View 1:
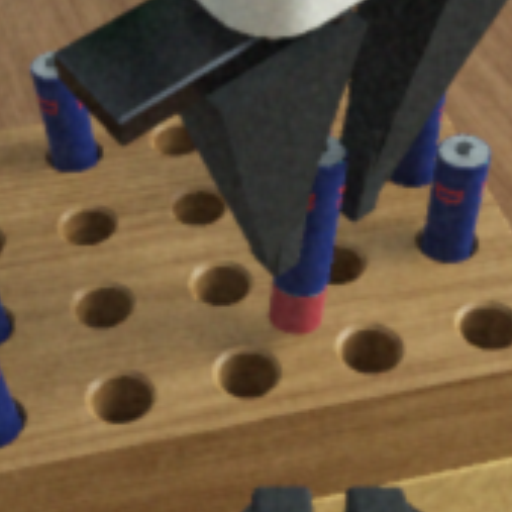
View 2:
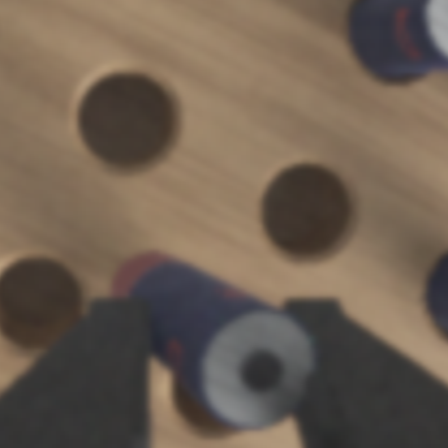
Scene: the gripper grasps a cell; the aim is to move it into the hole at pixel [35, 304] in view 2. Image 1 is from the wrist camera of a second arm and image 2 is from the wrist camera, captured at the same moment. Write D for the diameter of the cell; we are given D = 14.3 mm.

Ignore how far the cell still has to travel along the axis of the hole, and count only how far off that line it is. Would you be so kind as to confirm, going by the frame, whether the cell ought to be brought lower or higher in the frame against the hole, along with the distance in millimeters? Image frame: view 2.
Lower, 2.4 mm

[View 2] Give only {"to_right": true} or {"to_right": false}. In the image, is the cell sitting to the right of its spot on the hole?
{"to_right": true}

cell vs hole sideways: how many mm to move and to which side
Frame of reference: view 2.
18.7 mm, left

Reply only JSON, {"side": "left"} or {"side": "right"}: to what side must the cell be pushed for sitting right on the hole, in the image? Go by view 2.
{"side": "left"}

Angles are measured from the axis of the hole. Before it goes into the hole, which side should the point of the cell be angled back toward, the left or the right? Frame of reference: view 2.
It should be angled back toward the right.

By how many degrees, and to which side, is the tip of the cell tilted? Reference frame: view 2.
8° to the left
